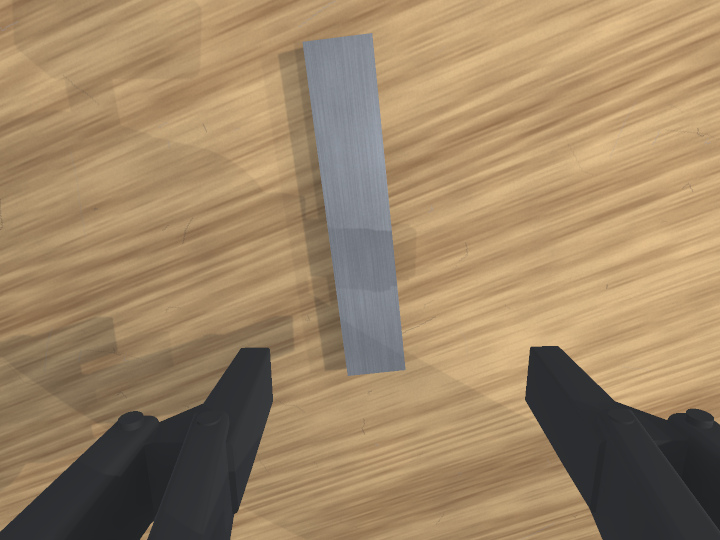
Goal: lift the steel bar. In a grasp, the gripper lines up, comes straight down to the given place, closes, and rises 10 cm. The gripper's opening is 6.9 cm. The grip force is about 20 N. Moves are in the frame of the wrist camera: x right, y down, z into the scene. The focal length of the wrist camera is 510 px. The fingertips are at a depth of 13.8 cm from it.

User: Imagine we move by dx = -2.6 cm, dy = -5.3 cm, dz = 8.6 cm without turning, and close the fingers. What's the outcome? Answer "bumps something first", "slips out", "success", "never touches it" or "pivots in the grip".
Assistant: success
